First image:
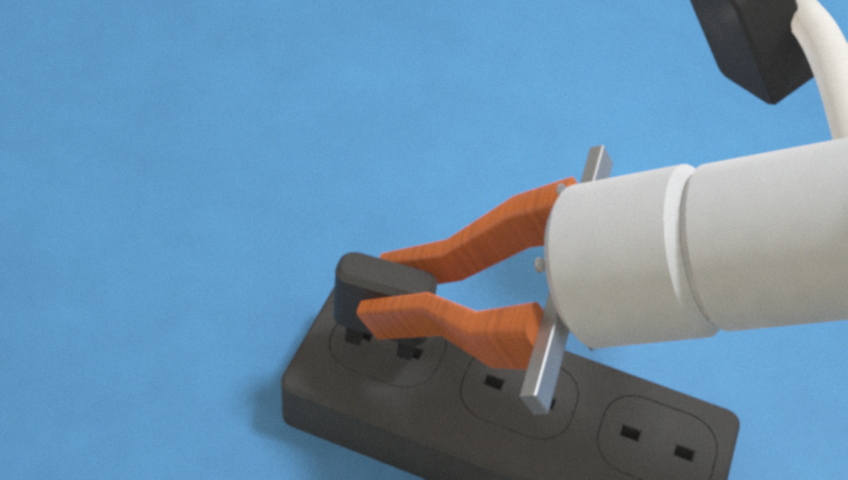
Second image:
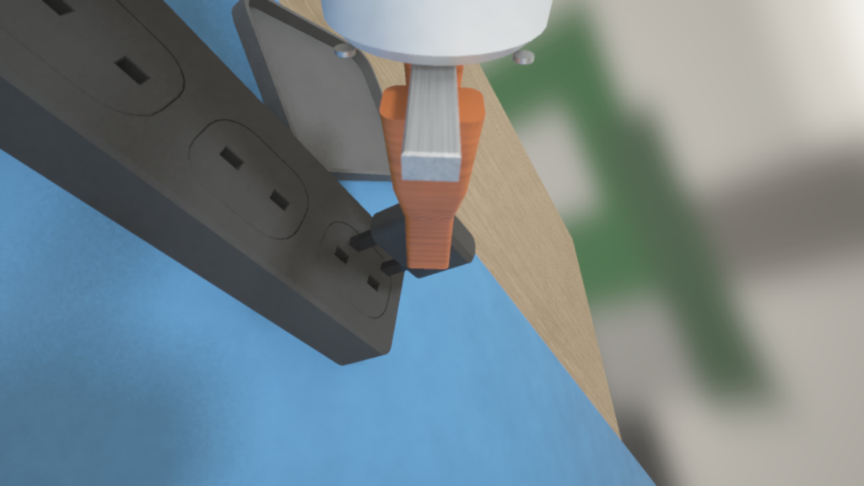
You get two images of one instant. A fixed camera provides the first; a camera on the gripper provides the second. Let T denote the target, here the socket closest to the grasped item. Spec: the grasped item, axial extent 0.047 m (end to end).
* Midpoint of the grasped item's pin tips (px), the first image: (379, 348)
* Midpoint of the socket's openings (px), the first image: (387, 342)
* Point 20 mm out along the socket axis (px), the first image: (390, 313)
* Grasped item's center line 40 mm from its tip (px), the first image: (385, 284)
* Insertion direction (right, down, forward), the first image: [-0.08, 0.64, 0.76]
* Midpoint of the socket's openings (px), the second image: (358, 269)
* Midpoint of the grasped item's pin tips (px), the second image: (369, 258)
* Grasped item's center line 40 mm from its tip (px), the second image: (441, 231)
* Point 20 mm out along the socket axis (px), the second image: (392, 255)
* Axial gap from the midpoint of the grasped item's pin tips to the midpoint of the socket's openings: 3.8 mm
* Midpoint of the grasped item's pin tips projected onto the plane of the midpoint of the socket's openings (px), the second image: (363, 260)
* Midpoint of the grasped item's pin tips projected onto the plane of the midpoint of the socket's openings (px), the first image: (378, 353)
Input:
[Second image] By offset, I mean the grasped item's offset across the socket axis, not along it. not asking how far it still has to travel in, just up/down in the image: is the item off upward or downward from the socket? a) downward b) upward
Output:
b
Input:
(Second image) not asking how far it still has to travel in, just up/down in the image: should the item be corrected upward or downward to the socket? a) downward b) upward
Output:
a
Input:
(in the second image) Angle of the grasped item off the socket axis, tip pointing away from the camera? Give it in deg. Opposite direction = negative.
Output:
2
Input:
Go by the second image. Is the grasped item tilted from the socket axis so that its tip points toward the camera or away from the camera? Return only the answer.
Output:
Away
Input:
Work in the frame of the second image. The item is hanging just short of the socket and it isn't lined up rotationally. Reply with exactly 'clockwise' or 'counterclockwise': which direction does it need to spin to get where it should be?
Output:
clockwise
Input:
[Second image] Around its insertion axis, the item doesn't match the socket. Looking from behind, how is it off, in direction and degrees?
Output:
Counter-clockwise by 5°
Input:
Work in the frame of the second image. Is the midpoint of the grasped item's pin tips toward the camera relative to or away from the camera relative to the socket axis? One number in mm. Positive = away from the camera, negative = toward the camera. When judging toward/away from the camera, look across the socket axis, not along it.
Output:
5.9
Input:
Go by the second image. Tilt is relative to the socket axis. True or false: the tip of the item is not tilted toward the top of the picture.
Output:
False
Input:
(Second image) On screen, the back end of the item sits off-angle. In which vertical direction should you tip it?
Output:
Up
